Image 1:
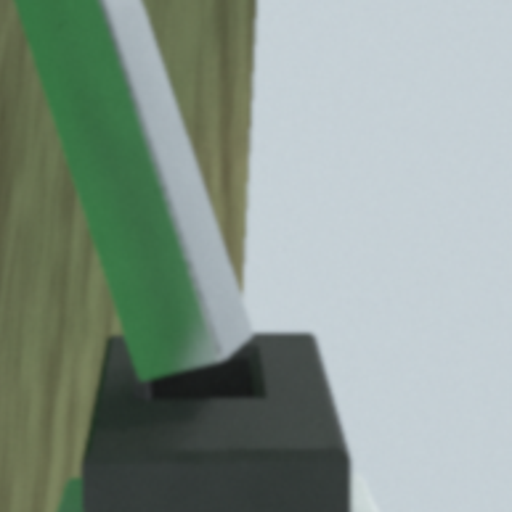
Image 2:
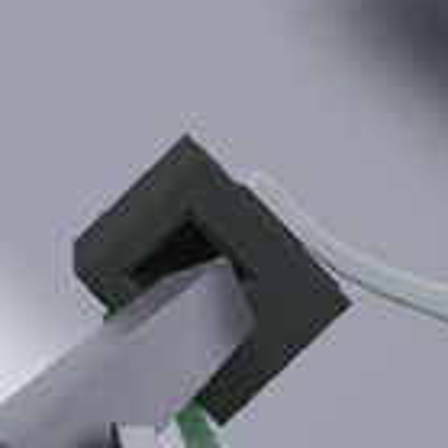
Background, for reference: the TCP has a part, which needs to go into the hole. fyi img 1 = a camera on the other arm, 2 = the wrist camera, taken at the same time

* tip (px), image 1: (197, 356)
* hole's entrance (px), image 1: (199, 370)
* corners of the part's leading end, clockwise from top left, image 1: (136, 382), (174, 353), (255, 332), (224, 360)
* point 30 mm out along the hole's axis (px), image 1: (195, 191)
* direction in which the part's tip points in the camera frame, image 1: [0.32, 0.95, -0.07]
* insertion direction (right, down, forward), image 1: [0.02, 0.98, 0.17]
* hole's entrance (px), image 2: (188, 278)
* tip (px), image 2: (207, 302)
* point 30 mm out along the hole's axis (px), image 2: (205, 312)
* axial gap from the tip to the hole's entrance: 0.46 cm
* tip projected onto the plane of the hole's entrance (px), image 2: (205, 297)
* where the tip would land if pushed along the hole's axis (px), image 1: (198, 384)
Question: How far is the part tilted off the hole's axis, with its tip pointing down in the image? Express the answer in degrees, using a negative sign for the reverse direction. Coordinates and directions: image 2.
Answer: -3
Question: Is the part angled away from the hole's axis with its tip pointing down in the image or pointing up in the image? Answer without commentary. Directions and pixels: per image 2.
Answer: up
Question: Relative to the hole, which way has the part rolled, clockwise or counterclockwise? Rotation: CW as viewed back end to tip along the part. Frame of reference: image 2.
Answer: clockwise
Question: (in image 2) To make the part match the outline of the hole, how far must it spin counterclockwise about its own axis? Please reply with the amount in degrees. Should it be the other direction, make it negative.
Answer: +20
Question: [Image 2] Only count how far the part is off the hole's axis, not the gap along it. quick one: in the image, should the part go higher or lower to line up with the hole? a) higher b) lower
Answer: a
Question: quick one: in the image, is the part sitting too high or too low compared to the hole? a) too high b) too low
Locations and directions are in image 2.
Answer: b
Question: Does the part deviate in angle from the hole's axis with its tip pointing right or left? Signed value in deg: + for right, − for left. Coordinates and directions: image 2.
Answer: +22
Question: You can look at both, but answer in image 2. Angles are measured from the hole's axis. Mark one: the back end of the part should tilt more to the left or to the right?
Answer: right
